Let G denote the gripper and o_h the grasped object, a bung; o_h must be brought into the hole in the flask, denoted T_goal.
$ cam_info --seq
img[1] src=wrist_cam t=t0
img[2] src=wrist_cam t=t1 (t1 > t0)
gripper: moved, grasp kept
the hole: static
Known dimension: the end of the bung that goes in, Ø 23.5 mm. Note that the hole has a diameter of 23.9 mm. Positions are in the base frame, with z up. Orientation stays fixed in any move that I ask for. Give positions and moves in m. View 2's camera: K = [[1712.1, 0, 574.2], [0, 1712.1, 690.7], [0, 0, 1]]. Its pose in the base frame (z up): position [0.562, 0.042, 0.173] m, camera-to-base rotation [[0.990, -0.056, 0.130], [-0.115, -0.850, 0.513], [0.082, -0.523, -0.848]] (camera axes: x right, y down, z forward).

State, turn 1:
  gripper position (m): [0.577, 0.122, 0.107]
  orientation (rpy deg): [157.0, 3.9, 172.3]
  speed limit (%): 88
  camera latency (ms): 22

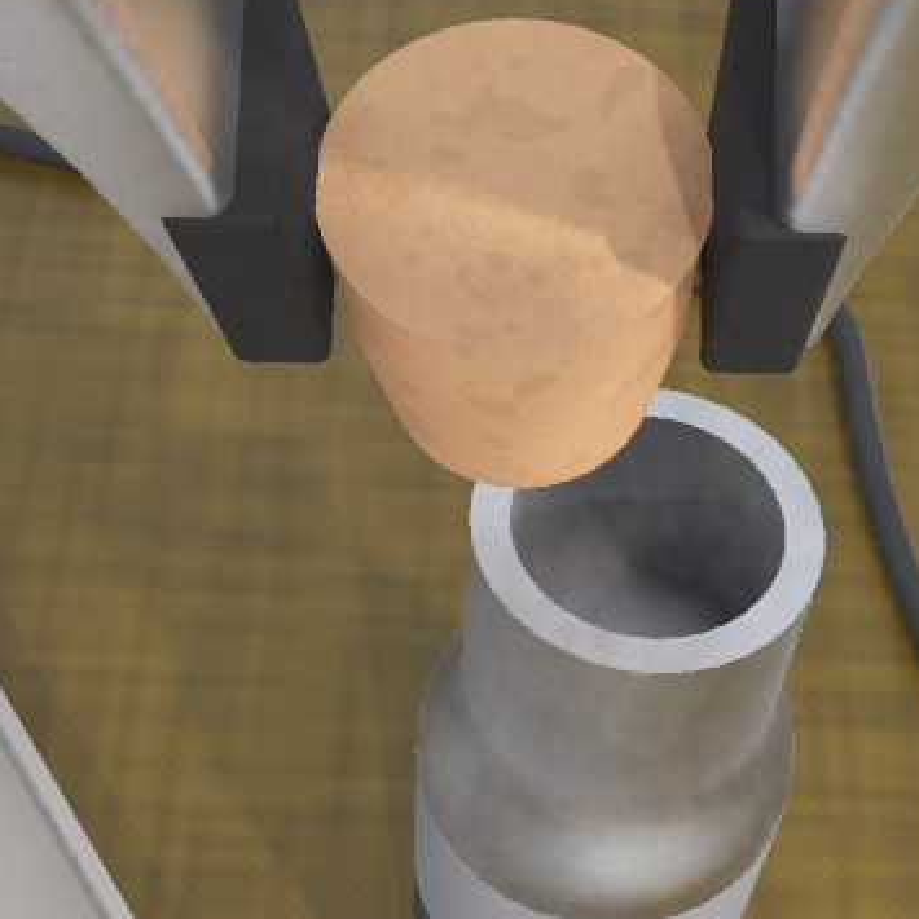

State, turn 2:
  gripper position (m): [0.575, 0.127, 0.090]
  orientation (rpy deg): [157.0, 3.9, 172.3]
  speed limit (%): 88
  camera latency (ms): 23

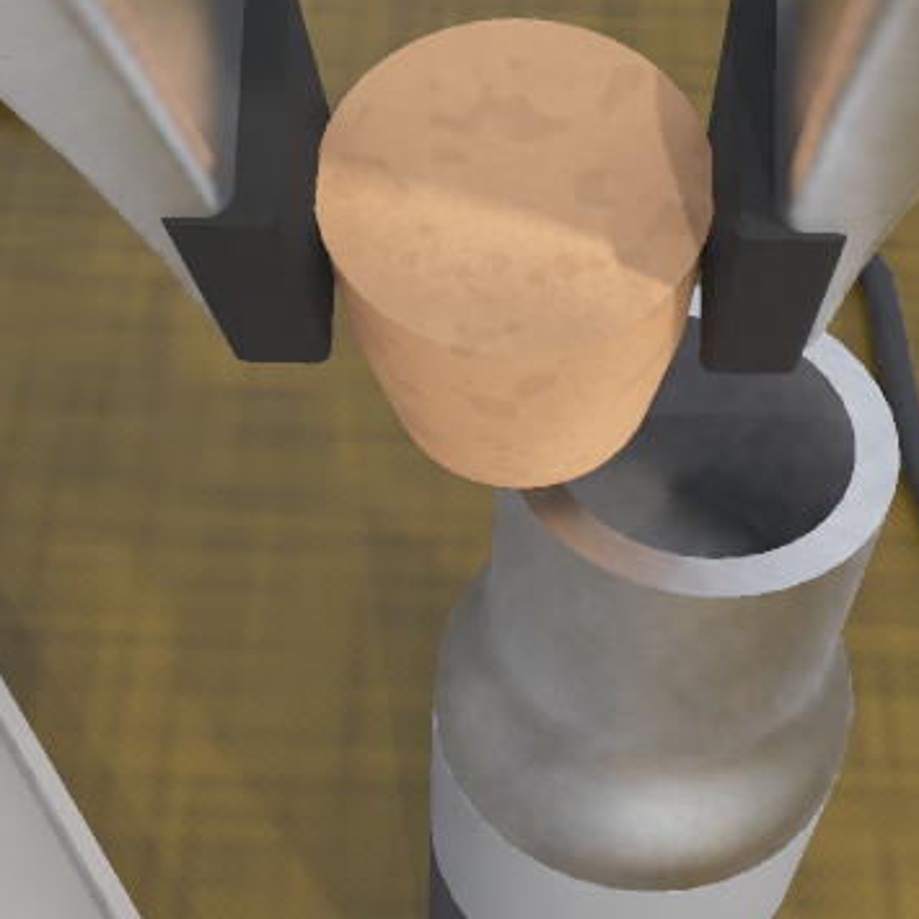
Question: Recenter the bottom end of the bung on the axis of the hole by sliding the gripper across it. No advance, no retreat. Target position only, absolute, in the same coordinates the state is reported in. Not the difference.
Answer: [0.589, 0.124, 0.090]
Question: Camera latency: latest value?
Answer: 23 ms
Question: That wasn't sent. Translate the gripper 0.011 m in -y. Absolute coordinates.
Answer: [0.575, 0.116, 0.090]
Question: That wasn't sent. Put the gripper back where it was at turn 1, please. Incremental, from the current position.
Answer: [0.002, -0.005, 0.017]
